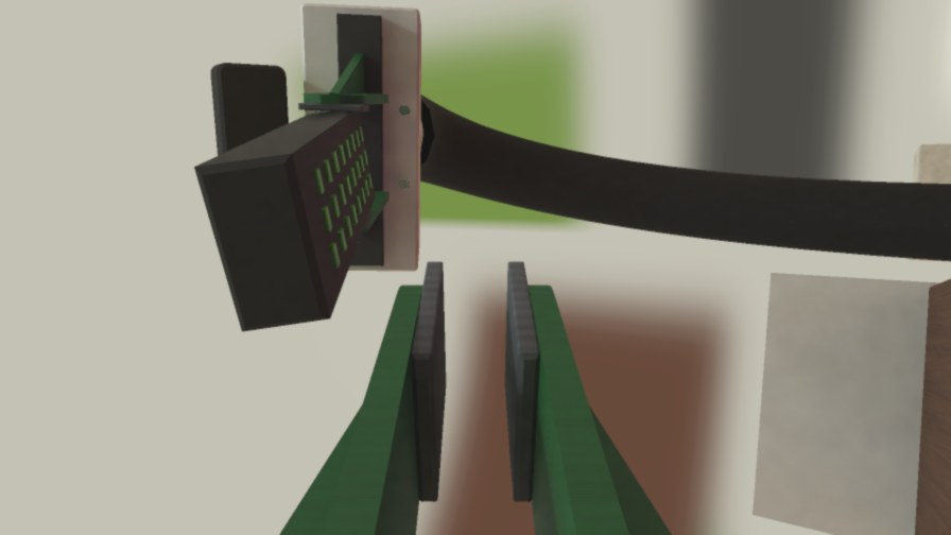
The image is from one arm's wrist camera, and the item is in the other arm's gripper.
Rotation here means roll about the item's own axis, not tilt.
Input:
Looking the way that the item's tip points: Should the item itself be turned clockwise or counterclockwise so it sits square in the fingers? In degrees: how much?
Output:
9.4 degrees counterclockwise
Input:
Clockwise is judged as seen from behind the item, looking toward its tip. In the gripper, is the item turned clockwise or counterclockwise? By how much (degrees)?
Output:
9.4 degrees clockwise
